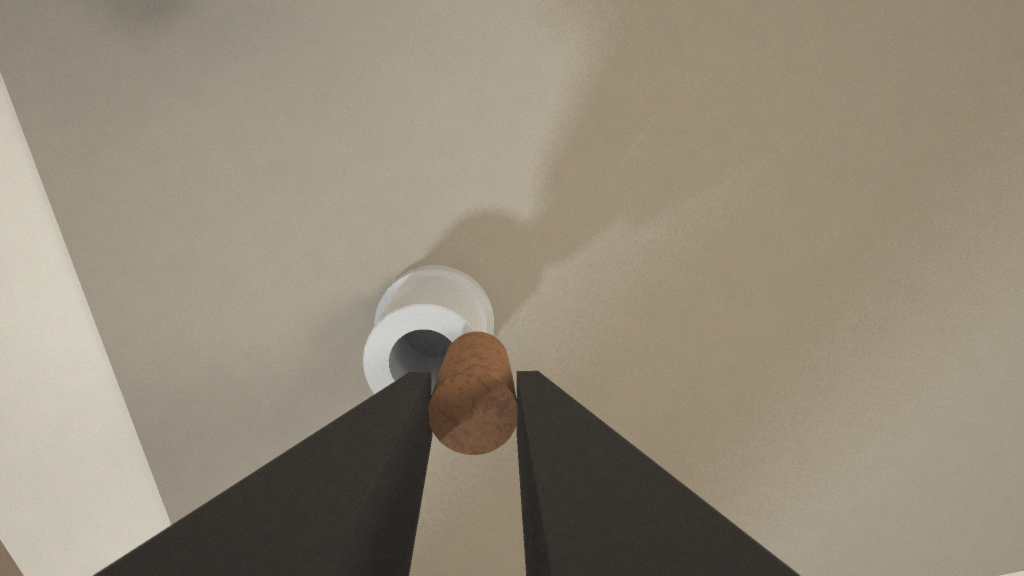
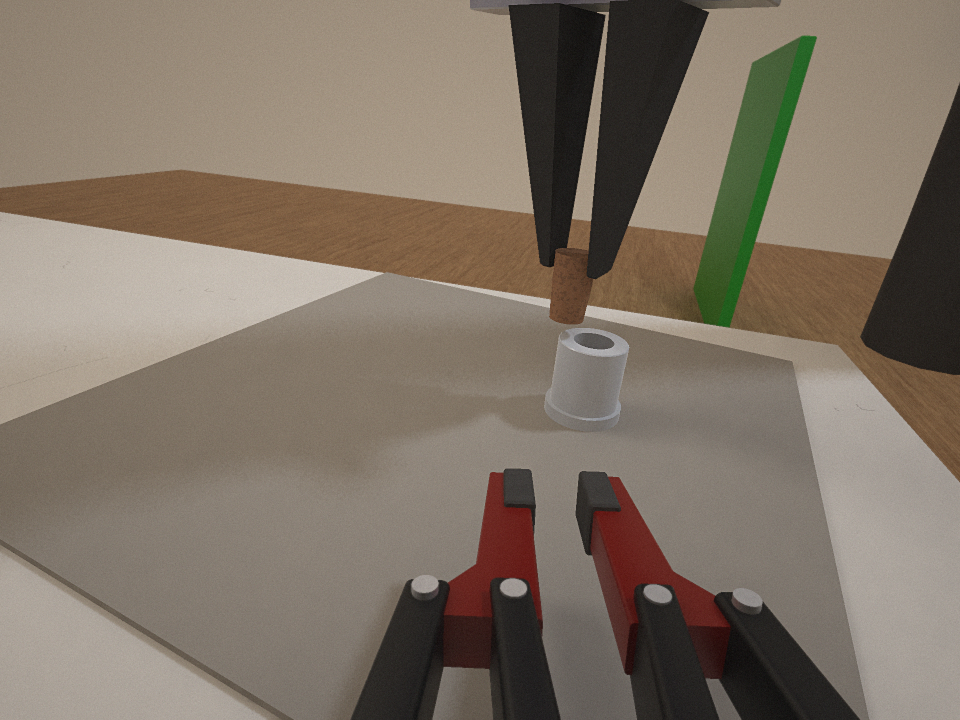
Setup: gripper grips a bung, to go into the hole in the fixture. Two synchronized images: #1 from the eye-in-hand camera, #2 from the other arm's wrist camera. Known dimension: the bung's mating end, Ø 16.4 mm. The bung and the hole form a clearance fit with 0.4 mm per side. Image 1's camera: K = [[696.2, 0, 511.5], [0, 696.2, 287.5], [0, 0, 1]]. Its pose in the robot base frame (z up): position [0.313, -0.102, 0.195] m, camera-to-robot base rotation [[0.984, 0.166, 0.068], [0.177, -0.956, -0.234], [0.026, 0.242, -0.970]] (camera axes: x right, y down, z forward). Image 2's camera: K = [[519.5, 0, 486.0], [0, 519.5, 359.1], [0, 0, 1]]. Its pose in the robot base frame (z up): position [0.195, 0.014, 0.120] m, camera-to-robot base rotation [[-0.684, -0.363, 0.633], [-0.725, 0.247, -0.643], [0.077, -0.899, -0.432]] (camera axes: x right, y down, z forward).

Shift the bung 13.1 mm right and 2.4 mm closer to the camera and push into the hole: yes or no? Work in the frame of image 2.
Yes. It's already straight, so go ahead.
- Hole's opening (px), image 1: [424, 363]
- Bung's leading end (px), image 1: [477, 361]
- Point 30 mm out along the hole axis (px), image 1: [410, 415]
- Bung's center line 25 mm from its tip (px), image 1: [473, 407]
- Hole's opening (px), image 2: [593, 340]
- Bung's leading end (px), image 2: [566, 318]
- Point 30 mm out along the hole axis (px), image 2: [606, 272]
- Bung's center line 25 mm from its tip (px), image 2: [575, 260]
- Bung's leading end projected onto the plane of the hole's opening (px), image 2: [563, 334]
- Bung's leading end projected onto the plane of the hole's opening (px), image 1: [477, 350]
